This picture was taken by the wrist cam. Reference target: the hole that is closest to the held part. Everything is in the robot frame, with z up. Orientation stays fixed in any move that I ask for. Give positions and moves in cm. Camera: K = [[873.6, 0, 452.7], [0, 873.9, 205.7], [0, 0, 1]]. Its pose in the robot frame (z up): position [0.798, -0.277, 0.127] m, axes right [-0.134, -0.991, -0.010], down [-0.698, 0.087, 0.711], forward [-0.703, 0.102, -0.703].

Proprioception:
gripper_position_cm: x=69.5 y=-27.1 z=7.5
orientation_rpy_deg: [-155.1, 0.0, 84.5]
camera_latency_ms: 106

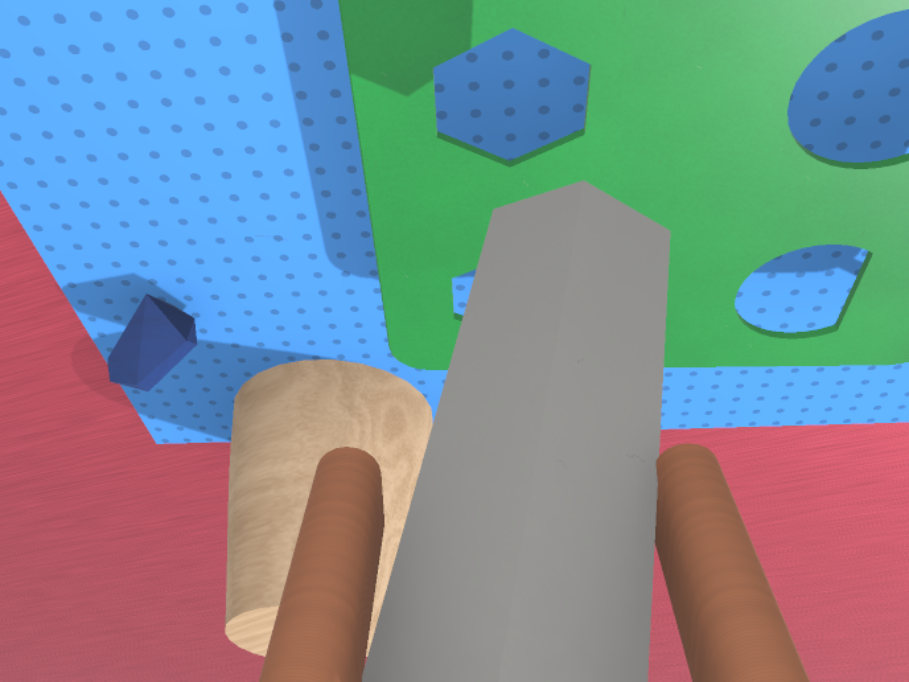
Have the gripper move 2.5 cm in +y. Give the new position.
x=69.5 y=-24.6 z=7.5
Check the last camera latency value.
106 ms
